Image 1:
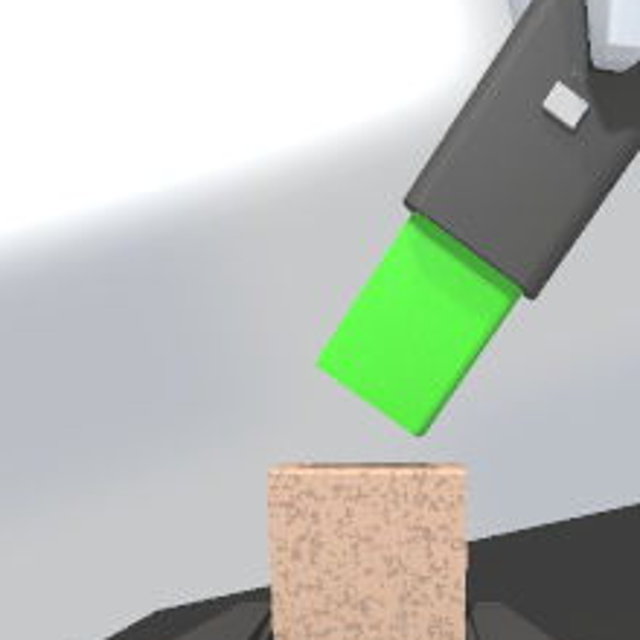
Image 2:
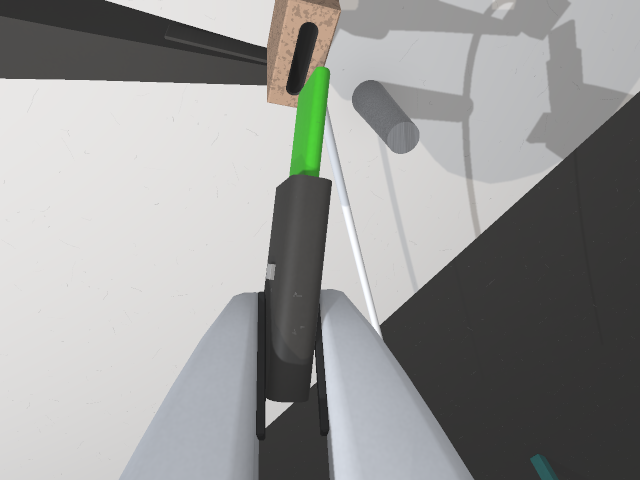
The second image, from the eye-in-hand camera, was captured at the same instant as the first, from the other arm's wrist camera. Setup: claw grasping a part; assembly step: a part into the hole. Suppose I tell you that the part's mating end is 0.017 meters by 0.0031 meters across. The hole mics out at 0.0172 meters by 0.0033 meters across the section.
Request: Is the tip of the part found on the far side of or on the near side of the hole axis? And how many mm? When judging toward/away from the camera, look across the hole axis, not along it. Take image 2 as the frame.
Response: Far side, 1 mm

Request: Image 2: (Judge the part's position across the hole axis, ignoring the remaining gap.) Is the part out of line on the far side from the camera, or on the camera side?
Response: On the far side from the camera, 1 mm.

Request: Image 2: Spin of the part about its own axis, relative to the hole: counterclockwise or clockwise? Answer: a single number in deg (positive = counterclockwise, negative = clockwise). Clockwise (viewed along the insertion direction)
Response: -1.9

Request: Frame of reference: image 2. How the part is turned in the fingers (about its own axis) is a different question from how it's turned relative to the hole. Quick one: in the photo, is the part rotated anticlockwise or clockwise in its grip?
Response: It's rotated clockwise in its grip.

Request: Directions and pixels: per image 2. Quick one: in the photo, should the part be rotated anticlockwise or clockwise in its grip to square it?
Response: It should be rotated anticlockwise in its grip.

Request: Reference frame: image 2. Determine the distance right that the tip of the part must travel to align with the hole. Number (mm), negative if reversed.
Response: -2

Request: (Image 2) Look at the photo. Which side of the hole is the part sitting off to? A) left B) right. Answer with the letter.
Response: B

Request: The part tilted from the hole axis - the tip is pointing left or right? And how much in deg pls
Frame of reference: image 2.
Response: Right, 12.4°

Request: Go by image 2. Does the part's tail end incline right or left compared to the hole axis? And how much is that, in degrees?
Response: Left, 12.4°

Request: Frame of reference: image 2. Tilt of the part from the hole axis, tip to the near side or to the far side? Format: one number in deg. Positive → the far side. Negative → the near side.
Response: -32.9

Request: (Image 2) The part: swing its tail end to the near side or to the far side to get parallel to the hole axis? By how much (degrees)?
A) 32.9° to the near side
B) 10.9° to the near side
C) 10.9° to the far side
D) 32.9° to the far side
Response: A

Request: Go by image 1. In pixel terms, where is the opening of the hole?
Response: (369,466)

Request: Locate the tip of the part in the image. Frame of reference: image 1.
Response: (368,402)

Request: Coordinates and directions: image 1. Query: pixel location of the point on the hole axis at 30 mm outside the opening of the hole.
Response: (366,220)

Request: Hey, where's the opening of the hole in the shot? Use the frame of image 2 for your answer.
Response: (301,61)

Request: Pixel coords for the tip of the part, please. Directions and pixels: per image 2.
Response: (313,83)

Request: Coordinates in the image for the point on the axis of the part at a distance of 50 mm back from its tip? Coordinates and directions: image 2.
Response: (287,314)

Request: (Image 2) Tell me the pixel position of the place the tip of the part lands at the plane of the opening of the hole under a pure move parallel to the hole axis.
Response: (311,63)

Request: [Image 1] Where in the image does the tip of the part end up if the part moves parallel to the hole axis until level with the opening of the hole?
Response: (368,464)

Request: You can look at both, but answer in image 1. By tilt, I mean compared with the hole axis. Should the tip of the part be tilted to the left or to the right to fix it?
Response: The tip should be tilted to the right.

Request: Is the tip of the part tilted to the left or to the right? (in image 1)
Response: The tip is tilted to the left.
